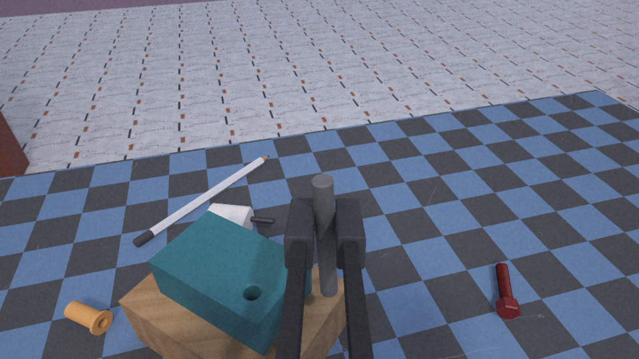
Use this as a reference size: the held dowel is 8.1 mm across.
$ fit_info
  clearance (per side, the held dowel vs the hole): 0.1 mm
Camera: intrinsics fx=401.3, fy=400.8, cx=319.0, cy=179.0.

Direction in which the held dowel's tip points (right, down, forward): [0.05, 0.78, 0.62]
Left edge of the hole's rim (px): (243, 292)
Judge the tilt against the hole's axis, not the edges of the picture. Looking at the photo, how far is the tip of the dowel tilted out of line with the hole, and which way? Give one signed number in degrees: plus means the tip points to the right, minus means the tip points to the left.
3°
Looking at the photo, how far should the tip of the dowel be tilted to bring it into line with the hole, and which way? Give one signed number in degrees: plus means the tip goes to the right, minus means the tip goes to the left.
-3°
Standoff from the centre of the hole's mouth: 3 mm
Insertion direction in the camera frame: [0.01, 0.78, 0.62]
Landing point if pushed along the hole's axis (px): (329, 294)
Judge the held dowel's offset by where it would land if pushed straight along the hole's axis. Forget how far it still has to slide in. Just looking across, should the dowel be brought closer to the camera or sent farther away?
farther away
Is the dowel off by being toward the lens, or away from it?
Toward the lens, 6 mm.
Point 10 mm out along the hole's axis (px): (249, 278)
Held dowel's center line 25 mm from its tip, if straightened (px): (329, 254)
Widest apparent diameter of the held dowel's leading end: 15 px
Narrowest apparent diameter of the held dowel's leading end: 12 px
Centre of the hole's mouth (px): (252, 291)
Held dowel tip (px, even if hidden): (329, 290)
